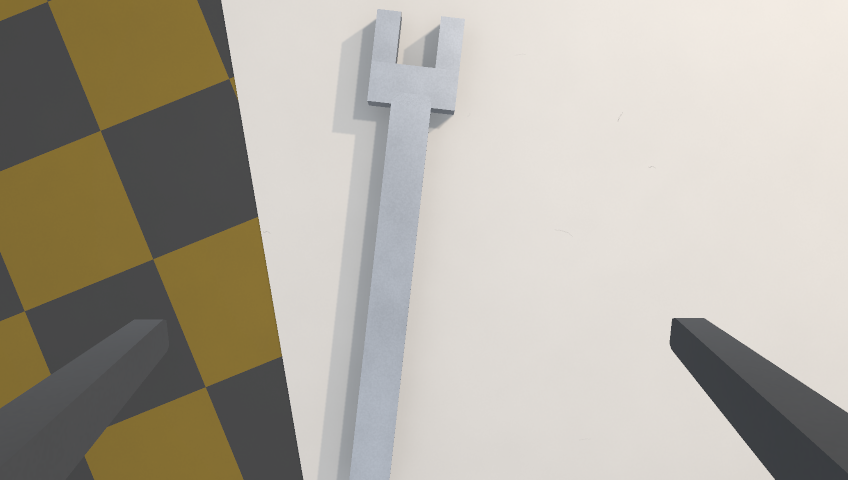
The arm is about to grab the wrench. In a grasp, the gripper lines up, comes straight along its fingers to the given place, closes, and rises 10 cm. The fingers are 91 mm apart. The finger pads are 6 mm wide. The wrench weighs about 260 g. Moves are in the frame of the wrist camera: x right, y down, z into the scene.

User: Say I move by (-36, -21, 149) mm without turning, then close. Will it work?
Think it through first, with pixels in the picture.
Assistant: Open fingertips: (222, 229) and (444, 228)
Their height above the table: 3 mm
Way in: clear.
The fingers overlap it by 7 mm from their tips.
Width at the pads: 15 mm
Once gripped, the pads press on it head-on.
Weight: about 260 g
Center of mass: (397, 230)
The pads can hold that.
Answer: Yes.

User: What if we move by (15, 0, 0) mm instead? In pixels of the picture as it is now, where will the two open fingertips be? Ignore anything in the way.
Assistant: (253, 332) and (755, 331)

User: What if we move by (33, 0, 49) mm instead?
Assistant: (374, 305) and (728, 304)

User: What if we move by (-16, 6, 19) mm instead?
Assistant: (127, 348) and (559, 347)

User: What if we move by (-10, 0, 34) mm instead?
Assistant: (180, 311) and (570, 310)
